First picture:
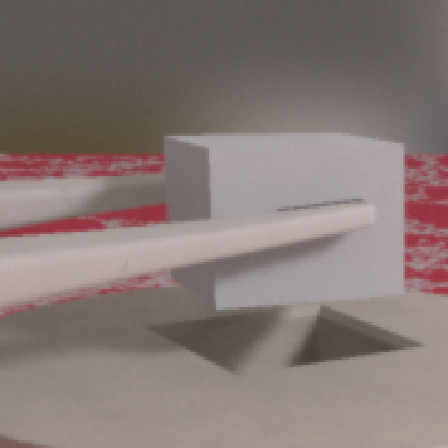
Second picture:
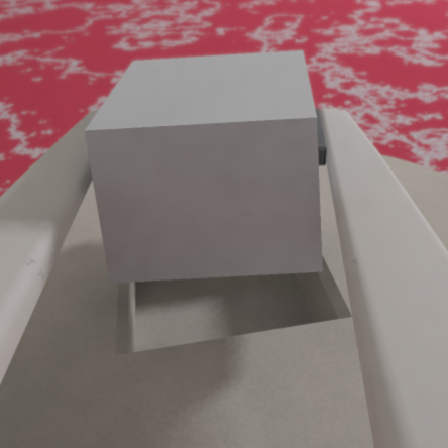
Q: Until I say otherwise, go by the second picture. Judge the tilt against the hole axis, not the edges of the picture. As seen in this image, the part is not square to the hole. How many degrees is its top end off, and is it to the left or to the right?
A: 3 degrees, to the left
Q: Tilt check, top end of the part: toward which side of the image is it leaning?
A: Left
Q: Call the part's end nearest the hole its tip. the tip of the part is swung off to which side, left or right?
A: right
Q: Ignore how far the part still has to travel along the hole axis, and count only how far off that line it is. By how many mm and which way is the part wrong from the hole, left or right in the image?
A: 0.6 mm right
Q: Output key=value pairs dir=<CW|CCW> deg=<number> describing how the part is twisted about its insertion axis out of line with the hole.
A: dir=CW deg=12
